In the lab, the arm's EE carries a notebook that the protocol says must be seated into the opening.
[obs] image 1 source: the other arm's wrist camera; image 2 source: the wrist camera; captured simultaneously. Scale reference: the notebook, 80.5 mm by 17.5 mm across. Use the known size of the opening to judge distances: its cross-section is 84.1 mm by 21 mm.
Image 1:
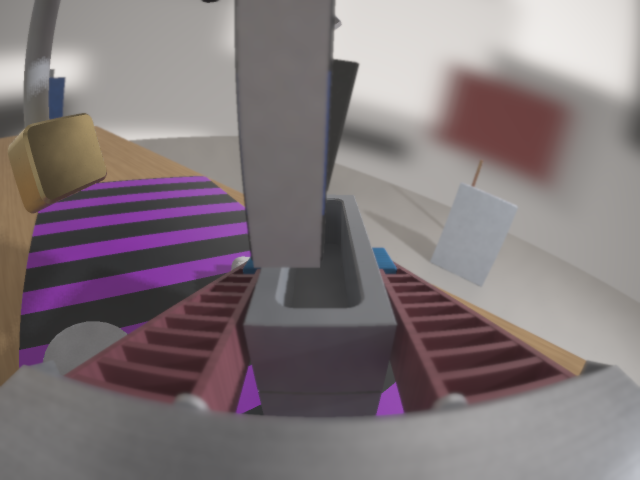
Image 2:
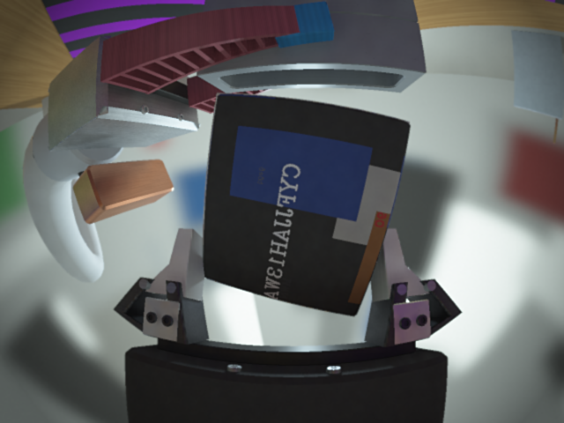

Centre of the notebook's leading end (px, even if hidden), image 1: [291, 191]
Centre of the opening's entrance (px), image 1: [319, 234]
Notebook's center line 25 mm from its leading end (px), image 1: [291, 120]
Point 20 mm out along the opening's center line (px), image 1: [319, 180]
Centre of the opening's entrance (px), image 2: [311, 77]
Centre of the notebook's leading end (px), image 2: [312, 104]
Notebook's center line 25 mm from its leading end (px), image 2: [302, 162]
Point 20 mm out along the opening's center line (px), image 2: [311, 118]
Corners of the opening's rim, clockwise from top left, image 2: [216, 77], [406, 75], [392, 88], [233, 89]
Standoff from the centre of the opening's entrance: 15.7 mm
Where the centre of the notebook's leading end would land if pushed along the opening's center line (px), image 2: [311, 70]
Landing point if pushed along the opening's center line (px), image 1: [293, 233]
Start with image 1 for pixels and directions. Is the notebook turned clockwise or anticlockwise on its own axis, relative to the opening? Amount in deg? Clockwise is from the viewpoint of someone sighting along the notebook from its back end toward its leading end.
3° anticlockwise
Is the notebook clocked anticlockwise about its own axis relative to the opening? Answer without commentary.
Yes
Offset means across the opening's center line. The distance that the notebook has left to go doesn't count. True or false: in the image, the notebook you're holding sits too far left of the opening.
True
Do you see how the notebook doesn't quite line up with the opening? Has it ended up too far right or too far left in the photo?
It's ended up too far left.
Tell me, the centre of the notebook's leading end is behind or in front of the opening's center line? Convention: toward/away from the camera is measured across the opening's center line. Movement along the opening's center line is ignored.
Behind
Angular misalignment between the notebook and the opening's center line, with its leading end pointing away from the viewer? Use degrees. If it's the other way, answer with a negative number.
10
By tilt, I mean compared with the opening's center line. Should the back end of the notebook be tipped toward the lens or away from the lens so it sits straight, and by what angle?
Away from the lens, 10°
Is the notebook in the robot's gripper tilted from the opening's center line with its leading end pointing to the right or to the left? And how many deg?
1° left
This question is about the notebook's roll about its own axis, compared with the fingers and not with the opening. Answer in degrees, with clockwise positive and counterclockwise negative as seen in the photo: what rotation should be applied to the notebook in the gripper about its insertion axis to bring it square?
+10°
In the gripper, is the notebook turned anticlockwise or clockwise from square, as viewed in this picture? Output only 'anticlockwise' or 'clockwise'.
anticlockwise
